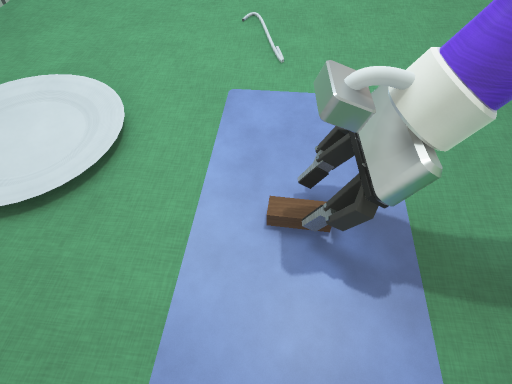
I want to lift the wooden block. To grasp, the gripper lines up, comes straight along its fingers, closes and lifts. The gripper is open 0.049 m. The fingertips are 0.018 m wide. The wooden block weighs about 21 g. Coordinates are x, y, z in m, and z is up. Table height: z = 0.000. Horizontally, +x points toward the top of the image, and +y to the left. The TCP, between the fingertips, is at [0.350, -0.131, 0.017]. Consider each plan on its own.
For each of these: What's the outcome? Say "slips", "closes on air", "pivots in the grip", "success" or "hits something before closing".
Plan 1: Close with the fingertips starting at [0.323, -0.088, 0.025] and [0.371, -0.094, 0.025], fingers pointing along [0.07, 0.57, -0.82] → closes on air
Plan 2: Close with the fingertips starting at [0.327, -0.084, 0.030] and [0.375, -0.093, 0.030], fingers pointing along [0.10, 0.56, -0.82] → closes on air
